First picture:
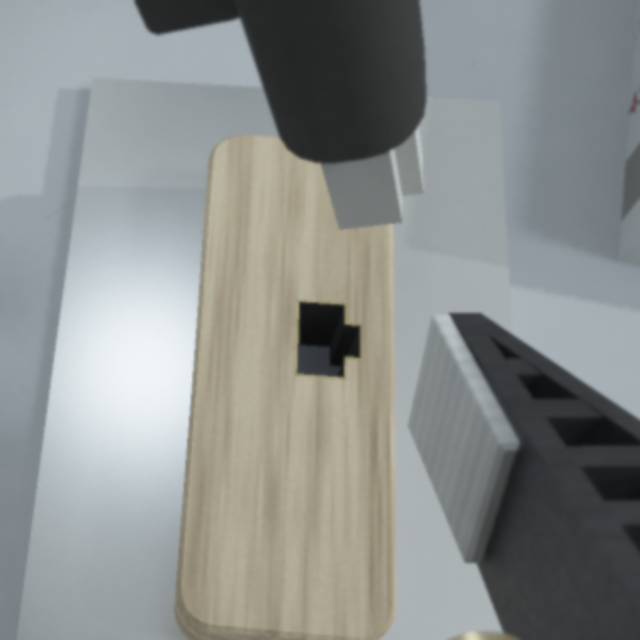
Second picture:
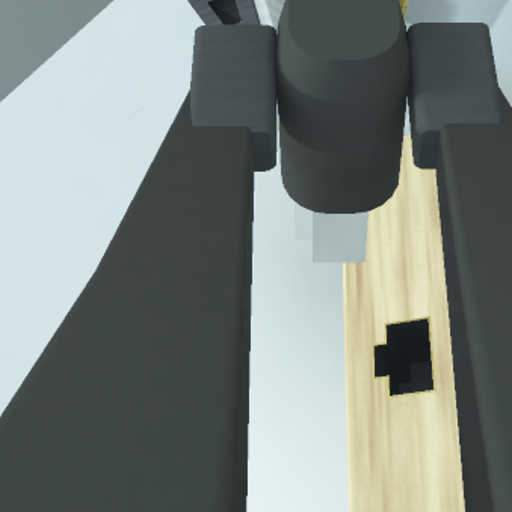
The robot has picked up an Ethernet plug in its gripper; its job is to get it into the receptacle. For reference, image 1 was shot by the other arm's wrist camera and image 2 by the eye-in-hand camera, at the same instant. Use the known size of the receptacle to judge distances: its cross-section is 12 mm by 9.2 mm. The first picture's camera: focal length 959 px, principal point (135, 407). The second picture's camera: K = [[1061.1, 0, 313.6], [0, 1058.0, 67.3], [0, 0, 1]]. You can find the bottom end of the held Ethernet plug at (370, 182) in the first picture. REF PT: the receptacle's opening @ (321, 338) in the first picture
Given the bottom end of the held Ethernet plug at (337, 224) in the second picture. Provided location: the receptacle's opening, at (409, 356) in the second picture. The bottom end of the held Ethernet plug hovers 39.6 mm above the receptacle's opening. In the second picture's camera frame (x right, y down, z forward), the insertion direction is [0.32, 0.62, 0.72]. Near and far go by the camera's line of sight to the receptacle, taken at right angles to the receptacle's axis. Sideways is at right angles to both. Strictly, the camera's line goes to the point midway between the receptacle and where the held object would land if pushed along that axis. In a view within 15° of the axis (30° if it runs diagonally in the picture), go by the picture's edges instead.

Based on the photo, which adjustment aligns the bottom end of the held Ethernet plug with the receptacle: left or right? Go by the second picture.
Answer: left
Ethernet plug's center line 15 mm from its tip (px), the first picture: (350, 91)
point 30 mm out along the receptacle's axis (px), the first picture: (361, 228)
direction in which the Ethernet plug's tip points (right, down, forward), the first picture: [0.34, 0.37, 0.86]
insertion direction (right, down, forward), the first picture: [0.02, 0.37, 0.93]
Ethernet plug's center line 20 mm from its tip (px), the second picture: (340, 130)
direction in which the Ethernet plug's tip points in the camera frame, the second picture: [0.00, 0.65, 0.76]
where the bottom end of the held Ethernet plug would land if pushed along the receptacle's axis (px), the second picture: (414, 354)
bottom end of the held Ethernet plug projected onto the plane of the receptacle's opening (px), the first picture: (315, 340)
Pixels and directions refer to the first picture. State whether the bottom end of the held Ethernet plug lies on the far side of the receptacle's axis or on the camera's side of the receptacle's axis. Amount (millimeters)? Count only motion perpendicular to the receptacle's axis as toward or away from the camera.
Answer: 0.5 mm to the camera's side
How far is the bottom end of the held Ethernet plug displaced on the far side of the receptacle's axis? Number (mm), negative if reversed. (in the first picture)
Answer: -0.5
